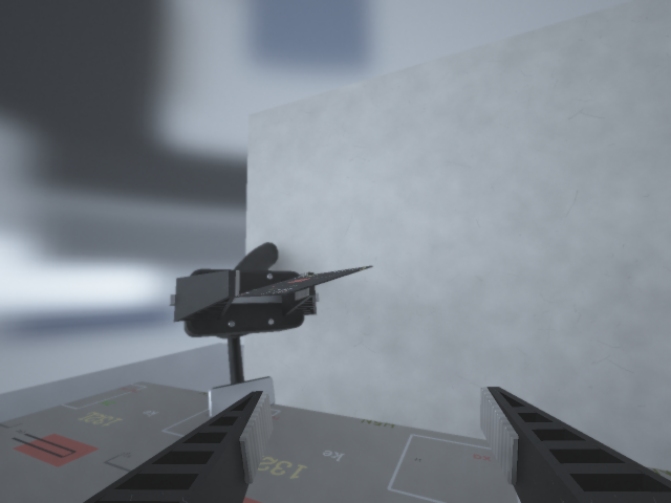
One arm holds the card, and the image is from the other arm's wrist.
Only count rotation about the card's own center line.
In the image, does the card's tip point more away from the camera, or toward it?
Toward

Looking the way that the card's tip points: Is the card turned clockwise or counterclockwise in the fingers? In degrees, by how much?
16° clockwise

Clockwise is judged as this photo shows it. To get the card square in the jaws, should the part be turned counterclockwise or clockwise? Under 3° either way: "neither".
Clockwise
